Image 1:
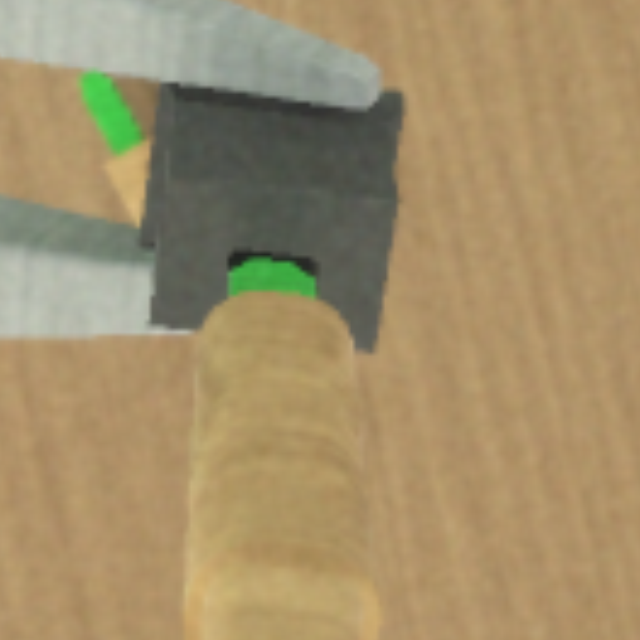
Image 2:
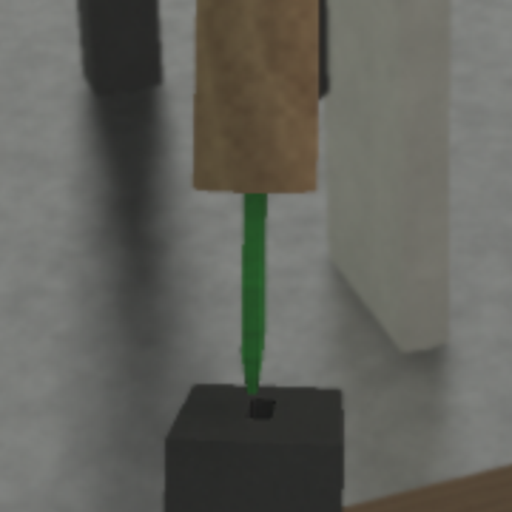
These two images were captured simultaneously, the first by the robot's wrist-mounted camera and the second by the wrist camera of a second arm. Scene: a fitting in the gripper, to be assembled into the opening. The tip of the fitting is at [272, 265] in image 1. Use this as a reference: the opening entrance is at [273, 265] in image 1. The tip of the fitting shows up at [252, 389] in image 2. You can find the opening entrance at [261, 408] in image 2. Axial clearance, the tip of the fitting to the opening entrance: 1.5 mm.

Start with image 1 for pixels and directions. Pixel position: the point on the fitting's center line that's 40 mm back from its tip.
[279, 531]
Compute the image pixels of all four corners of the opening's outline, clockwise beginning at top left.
[230, 248], [319, 259], [316, 283], [226, 272]
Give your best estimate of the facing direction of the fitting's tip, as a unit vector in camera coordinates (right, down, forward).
[0.00, -0.22, 0.97]
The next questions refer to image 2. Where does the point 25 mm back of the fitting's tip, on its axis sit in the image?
[256, 78]
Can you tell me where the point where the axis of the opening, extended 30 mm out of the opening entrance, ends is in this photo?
[265, 37]
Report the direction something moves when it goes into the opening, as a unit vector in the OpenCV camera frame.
[-0.02, 0.99, -0.11]
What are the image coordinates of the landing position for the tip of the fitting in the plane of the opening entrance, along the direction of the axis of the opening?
[252, 408]
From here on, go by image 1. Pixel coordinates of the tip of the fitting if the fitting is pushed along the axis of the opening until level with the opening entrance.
[272, 257]
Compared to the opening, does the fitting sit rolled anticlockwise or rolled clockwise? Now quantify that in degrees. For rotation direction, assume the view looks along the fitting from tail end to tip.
0°
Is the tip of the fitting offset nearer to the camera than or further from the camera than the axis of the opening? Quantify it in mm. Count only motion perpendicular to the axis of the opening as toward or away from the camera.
nearer, 0.7 mm
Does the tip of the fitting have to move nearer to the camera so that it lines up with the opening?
no
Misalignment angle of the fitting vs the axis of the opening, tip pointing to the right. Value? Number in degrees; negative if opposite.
0
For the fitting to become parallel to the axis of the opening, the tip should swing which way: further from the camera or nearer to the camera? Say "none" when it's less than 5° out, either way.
none
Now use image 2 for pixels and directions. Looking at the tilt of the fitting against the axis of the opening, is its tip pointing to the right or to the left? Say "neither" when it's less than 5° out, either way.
neither
